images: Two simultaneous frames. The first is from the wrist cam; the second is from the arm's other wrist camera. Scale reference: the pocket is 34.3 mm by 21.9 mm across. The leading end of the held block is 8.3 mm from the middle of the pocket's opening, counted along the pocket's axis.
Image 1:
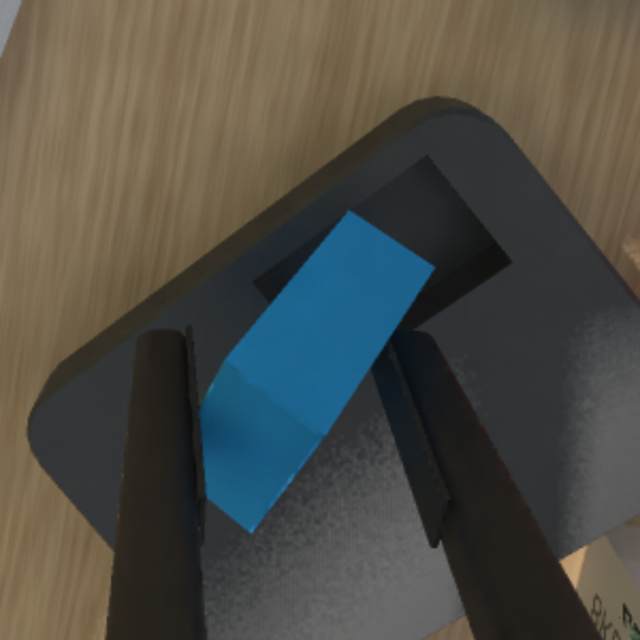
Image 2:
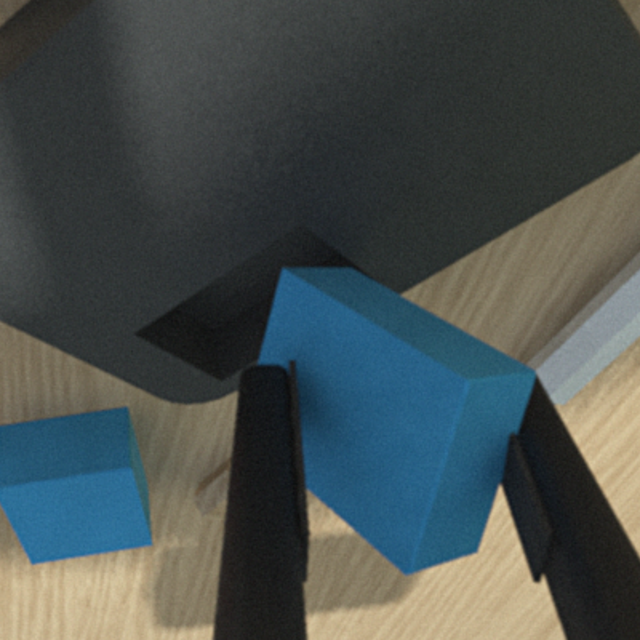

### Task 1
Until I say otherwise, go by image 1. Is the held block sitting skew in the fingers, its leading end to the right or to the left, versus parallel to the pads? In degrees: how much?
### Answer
35° right
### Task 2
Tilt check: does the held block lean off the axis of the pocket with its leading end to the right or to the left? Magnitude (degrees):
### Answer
33° right
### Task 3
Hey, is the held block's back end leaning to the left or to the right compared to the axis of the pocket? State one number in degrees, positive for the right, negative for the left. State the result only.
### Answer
-33
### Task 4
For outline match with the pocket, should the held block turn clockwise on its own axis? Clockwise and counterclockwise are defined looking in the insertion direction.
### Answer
Yes
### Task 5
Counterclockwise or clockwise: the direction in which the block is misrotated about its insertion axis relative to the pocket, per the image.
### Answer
counterclockwise
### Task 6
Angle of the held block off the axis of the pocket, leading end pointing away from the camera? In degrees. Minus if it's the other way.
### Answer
-10
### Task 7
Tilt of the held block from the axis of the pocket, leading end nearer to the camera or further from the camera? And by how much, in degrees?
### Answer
10° nearer
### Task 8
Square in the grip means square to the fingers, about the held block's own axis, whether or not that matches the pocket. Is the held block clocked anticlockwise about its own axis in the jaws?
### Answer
No
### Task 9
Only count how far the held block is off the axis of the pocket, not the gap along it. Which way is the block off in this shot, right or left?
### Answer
It's off to the left.
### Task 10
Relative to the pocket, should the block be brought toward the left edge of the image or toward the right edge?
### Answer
It should be brought toward the right edge.
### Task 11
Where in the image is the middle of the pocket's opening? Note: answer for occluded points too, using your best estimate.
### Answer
(379, 272)
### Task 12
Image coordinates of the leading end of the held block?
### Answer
(355, 292)
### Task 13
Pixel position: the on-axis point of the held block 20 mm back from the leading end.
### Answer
(295, 375)
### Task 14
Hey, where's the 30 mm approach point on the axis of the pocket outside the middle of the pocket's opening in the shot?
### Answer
(407, 348)
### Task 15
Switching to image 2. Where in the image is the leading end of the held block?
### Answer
(294, 347)
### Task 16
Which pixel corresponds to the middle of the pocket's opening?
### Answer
(258, 309)
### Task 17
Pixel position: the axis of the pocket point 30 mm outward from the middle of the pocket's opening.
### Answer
(292, 484)
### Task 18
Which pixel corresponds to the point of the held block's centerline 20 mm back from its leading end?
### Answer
(385, 411)
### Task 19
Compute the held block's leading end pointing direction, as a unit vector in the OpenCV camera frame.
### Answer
[-0.58, -0.30, 0.76]
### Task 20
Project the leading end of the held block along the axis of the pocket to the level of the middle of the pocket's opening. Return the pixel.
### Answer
(285, 304)
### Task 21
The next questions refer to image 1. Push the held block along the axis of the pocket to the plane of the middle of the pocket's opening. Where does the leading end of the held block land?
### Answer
(351, 274)
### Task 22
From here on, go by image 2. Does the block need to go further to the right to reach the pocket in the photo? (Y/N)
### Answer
N
